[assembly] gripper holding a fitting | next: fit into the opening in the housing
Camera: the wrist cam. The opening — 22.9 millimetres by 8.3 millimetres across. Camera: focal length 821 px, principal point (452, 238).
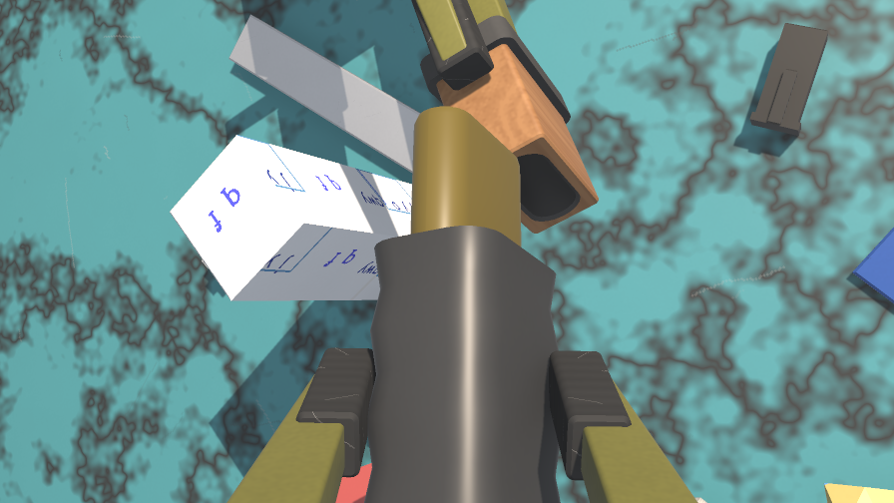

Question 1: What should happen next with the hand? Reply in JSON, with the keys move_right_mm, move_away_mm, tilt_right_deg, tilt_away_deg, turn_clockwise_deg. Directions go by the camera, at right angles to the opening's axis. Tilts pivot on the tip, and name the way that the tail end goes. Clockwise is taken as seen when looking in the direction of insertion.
{"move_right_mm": 7.1, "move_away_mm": 23.4, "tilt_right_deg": 18, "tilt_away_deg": -5, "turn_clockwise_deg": 2}
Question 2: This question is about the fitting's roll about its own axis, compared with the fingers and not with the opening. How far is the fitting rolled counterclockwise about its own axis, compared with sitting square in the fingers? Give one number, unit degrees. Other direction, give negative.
29.2
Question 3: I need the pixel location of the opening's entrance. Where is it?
(538, 190)
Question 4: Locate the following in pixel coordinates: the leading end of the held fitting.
(469, 141)
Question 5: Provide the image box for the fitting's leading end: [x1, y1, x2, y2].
[417, 106, 516, 171]
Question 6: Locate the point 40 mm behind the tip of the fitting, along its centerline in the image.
(467, 431)
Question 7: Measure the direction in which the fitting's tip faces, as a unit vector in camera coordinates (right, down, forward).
[0.01, -0.94, 0.35]
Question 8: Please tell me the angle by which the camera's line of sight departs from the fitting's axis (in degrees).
62.7°
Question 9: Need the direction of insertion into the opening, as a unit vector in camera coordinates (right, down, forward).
[-0.27, -0.83, 0.48]
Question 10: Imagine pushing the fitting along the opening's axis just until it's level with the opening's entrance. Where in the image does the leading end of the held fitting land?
(465, 130)
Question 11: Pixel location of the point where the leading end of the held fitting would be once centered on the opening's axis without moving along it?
(542, 200)
